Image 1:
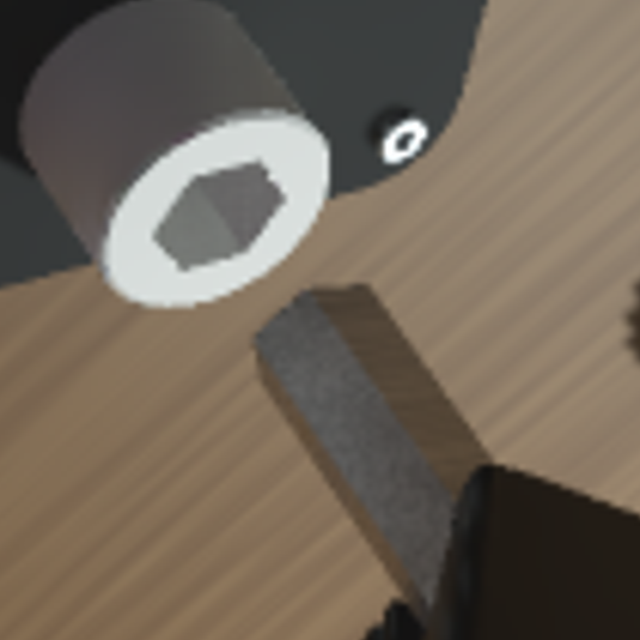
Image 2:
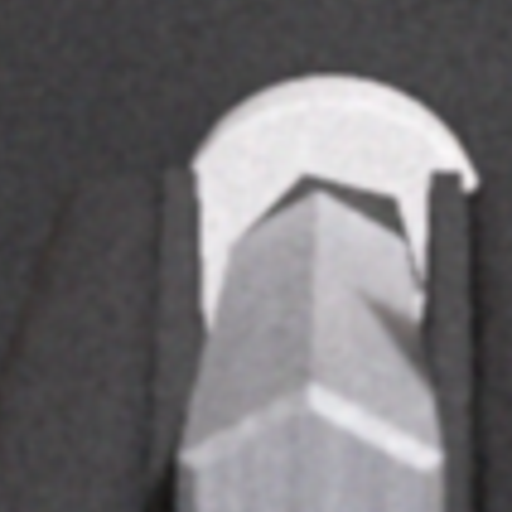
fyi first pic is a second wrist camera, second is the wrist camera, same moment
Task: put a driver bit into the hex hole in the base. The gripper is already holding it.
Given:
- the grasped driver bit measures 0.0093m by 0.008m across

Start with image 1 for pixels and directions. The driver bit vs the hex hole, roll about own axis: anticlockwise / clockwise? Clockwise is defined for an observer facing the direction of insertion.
clockwise
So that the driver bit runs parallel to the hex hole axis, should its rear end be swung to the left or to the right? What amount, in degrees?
0 degrees
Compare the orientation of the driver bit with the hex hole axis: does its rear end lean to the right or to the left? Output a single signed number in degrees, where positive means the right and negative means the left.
0
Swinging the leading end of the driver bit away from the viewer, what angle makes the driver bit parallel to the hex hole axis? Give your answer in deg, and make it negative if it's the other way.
0
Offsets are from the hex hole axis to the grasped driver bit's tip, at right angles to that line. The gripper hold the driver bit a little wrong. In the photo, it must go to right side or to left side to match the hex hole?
Left side
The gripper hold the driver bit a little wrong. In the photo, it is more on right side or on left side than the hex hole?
Right side
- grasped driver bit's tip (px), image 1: [309, 327]
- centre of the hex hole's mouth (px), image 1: [219, 217]
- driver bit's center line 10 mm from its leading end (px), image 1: [391, 446]
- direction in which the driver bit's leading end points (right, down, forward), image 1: [-0.53, -0.78, 0.32]
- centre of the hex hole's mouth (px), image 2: [329, 265]
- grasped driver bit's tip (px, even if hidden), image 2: [318, 289]
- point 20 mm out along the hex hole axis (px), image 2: [329, 336]
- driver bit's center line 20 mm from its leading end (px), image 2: [315, 376]
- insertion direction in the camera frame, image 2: [0.01, -0.22, 0.98]
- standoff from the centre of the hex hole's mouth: 10.4 mm
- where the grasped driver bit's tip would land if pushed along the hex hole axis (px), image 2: [318, 256]
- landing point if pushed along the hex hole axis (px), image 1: [228, 210]
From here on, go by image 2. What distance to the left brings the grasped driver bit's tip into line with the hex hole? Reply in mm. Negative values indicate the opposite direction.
-0.5
